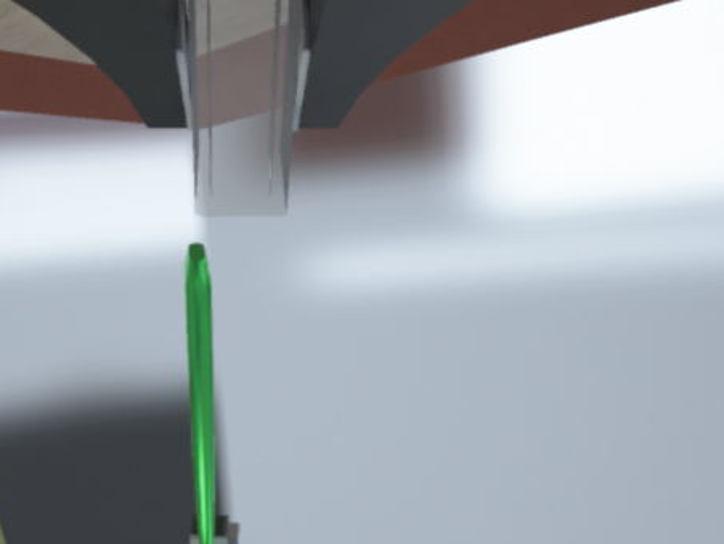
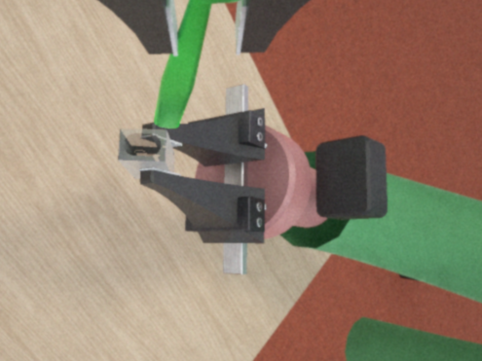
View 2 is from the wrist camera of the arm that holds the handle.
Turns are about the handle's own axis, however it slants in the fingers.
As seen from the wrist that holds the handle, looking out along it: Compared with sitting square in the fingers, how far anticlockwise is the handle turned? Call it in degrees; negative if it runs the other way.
-8

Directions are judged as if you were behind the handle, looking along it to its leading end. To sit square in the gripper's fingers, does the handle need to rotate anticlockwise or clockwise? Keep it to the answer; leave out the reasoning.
anticlockwise

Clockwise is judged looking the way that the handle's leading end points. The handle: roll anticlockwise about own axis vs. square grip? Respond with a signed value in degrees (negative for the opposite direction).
-8
